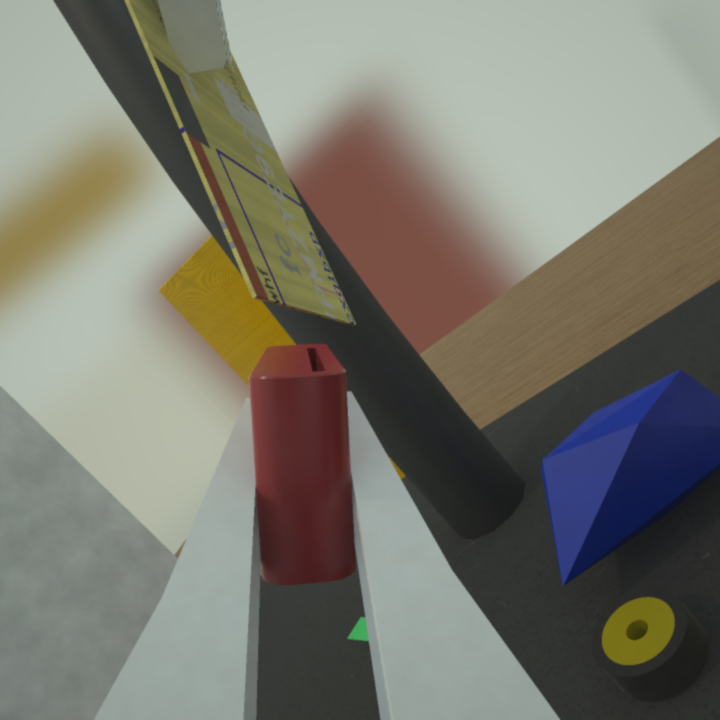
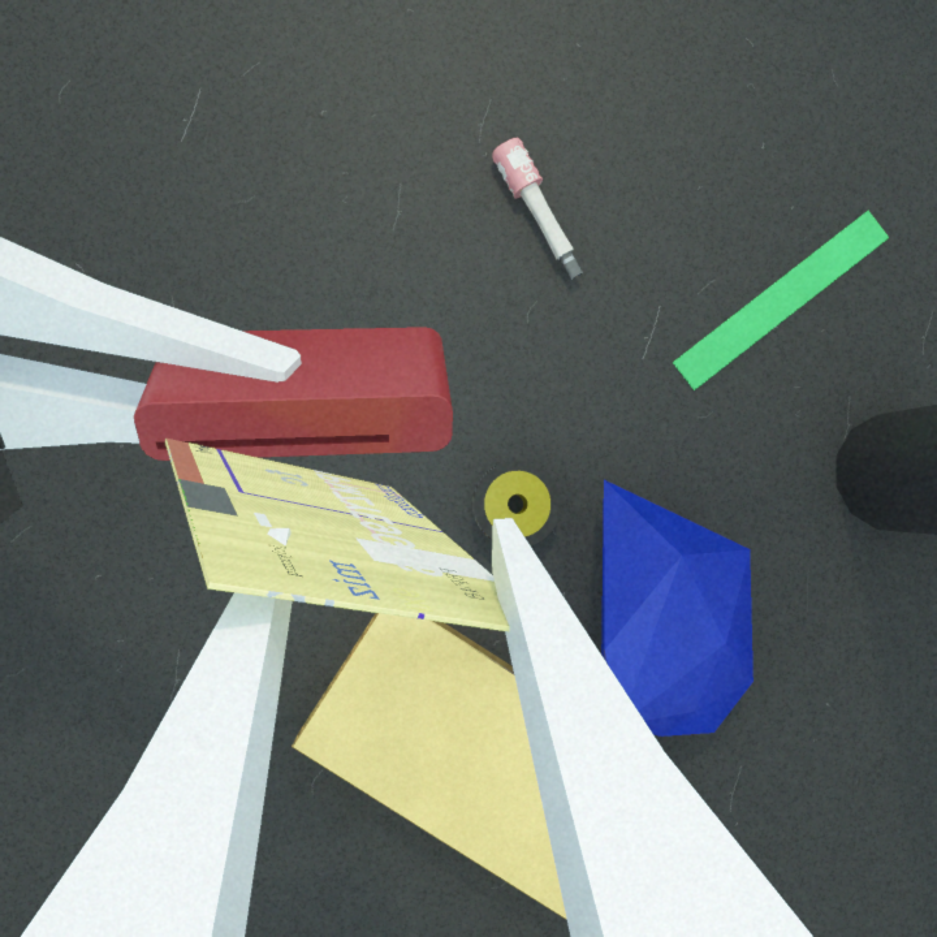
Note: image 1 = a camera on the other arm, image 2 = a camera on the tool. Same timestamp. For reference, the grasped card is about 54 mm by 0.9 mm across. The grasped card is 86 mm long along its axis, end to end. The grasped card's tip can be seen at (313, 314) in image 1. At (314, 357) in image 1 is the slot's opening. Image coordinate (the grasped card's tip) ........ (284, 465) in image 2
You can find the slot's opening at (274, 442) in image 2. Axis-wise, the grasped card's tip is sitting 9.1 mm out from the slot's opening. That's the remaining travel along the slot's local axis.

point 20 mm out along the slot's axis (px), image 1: (309, 262)
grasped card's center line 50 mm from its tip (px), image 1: (228, 122)
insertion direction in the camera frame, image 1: [0.05, 0.99, 0.10]
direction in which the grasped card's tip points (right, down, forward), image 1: [0.41, 0.90, -0.17]
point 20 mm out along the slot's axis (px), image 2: (266, 492)
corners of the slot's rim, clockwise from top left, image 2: (156, 442), (388, 434), (388, 442), (158, 449)
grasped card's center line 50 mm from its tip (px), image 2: (338, 533)
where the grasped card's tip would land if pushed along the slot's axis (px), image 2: (287, 443)
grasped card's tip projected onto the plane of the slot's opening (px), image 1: (316, 355)

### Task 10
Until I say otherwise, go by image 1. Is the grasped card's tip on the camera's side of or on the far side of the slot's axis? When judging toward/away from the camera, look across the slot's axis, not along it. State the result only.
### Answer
far side

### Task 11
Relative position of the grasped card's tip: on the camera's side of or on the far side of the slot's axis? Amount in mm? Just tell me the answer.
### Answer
far side, 3 mm

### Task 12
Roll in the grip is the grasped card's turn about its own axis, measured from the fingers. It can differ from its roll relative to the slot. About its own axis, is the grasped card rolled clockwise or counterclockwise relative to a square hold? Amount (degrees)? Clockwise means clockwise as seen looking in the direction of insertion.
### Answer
clockwise, 19 deg

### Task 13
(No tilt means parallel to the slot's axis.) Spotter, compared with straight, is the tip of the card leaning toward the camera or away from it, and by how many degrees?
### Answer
Toward the camera, 18°

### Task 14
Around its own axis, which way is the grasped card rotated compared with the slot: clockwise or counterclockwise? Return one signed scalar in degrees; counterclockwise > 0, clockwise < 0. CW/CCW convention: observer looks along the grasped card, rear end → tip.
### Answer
-22

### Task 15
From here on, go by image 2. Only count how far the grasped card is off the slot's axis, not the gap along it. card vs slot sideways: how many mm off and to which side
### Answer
3 mm, right

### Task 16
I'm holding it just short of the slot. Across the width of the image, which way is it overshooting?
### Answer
To the right.
